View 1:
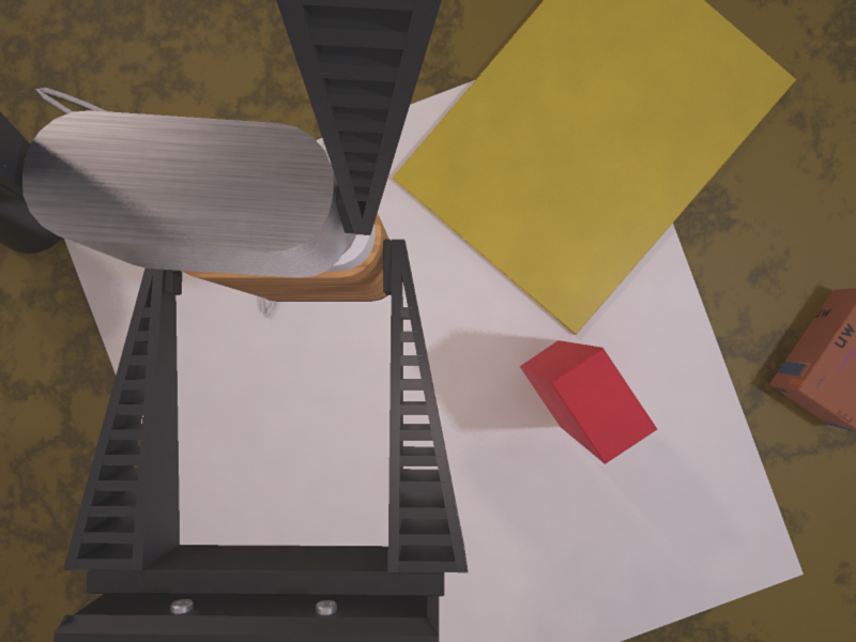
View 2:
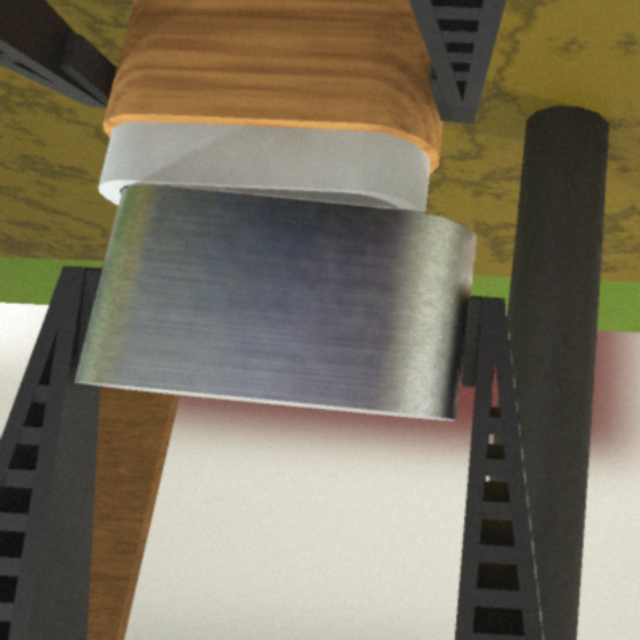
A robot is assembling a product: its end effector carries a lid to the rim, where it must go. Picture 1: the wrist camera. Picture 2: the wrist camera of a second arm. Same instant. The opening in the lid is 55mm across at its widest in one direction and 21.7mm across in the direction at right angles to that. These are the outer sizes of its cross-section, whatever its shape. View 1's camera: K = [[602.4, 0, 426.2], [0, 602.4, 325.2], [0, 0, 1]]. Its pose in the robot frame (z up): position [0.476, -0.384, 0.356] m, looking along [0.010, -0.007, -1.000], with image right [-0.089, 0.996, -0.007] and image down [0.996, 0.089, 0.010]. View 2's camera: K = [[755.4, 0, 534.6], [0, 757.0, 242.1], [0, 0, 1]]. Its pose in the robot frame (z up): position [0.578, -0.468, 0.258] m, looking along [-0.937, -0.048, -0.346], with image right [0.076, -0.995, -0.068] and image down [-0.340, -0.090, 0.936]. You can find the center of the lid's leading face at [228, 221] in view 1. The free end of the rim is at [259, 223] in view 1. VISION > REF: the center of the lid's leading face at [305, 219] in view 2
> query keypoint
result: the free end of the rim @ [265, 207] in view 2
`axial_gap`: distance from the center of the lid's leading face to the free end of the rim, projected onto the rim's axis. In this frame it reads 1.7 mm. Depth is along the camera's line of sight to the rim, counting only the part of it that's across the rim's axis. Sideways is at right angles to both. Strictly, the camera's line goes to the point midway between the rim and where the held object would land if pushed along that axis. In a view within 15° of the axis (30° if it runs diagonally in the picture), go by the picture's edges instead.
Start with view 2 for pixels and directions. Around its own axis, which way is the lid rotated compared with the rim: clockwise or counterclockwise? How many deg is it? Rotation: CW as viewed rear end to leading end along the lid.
3 deg clockwise
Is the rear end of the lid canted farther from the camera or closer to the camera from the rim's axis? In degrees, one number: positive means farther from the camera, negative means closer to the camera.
3
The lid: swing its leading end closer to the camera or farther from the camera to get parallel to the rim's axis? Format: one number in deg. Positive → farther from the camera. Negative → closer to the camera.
3
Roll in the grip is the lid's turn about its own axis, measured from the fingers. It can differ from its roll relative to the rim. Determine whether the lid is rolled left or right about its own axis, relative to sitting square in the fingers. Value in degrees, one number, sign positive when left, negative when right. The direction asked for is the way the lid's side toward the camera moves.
0
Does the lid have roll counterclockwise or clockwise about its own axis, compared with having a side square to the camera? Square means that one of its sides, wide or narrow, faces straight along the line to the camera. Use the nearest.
counterclockwise
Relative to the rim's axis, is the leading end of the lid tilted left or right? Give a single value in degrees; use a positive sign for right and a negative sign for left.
1
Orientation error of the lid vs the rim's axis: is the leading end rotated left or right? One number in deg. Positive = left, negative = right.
-1
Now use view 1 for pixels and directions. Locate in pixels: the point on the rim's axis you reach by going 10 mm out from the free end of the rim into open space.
[246, 214]
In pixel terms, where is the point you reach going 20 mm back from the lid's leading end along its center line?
[198, 197]
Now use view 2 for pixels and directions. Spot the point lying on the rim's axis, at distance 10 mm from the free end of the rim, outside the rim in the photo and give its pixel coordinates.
[256, 264]
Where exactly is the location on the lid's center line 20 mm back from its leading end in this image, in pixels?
[284, 337]
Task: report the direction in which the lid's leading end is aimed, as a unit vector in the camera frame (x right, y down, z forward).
[0.09, -0.96, 0.26]
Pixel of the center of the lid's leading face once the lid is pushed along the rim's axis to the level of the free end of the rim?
[306, 209]
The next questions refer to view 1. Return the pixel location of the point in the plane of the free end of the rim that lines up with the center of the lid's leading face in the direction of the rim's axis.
[230, 223]
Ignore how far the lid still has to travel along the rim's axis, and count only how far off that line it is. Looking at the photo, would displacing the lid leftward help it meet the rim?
No
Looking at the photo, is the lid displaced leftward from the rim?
Yes
